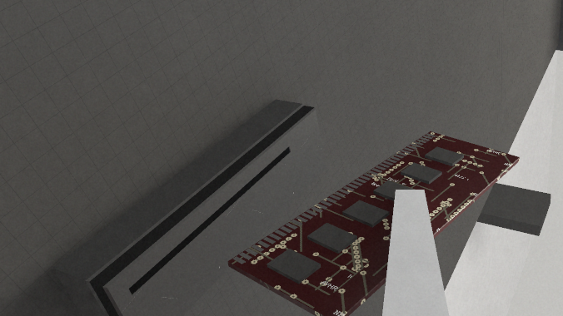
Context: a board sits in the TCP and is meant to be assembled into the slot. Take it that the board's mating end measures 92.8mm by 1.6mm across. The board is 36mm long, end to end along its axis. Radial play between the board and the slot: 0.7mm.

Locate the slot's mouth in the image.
(222, 209)
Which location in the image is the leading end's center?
(348, 185)
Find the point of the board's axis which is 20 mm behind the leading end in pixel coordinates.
(400, 205)
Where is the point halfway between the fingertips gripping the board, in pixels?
(409, 201)
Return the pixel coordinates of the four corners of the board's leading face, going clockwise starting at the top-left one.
(234, 256), (426, 133), (426, 137), (235, 261)
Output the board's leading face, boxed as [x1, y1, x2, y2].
[234, 133, 426, 261]
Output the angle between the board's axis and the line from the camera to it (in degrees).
55°
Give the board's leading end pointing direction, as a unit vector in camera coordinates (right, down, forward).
[-0.81, -0.29, 0.51]
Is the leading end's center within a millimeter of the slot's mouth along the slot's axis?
no
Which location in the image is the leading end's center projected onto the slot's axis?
(369, 250)
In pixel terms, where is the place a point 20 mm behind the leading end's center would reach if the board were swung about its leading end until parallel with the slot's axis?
(406, 199)
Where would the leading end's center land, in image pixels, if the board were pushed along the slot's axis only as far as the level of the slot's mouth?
(186, 148)
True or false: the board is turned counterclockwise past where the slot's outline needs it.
False
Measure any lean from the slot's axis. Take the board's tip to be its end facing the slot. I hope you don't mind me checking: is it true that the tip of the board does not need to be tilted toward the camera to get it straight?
No
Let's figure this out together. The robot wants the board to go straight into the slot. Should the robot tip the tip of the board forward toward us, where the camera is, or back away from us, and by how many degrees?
Forward toward us, 7 degrees.
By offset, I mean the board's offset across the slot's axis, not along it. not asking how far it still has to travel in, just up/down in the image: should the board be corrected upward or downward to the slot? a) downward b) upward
a
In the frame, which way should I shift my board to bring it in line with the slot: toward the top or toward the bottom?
bottom
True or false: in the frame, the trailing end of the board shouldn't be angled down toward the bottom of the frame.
True
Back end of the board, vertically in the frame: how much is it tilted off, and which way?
7°, down
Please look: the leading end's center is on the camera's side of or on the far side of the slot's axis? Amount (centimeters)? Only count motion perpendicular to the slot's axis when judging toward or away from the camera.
camera's side, 2.78 cm
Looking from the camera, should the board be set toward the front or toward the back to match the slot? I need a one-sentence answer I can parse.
It should be set toward the back.
